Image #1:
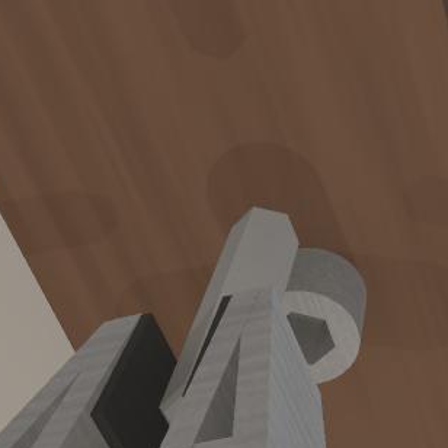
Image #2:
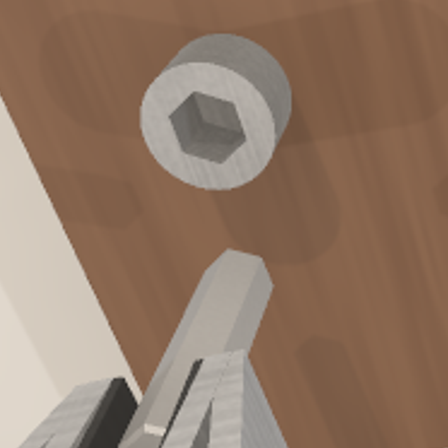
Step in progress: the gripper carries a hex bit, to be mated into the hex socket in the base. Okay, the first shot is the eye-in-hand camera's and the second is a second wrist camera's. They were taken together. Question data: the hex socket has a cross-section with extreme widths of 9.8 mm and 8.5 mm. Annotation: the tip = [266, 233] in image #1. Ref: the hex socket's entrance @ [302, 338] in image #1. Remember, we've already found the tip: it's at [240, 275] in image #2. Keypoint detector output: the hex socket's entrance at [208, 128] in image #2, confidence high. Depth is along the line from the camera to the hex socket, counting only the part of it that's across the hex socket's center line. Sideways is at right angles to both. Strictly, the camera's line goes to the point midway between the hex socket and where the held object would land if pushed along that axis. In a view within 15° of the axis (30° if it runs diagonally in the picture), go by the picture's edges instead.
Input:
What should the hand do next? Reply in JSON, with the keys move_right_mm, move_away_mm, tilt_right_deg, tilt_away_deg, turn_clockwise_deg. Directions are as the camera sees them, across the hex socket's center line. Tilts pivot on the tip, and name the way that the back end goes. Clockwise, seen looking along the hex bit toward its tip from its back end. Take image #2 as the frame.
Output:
{"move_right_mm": -12.1, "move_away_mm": -15.3, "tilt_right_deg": 0, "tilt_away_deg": 0, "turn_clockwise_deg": 2}
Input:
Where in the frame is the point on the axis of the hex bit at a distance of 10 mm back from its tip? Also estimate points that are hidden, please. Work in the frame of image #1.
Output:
[252, 273]
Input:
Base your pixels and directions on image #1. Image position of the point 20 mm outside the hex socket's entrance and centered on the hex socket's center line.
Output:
[280, 431]
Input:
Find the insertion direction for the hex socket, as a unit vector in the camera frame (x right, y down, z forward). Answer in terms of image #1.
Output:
[-0.02, -0.51, 0.86]
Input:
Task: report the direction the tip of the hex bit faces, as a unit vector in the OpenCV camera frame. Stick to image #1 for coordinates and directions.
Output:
[-0.02, -0.51, 0.86]
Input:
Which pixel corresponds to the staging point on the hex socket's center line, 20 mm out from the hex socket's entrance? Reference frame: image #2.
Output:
[161, 198]
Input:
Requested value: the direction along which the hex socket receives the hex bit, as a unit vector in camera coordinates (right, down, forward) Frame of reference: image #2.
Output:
[0.03, -0.52, 0.85]
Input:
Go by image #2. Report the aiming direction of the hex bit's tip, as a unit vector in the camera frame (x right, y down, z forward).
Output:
[0.03, -0.52, 0.85]
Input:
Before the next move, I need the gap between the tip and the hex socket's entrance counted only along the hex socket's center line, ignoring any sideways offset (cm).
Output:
0.28 cm
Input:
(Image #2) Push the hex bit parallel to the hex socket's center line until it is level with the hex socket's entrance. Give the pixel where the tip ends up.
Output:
[245, 265]
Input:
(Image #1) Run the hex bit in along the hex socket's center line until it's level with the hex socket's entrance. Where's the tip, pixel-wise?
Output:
[270, 222]
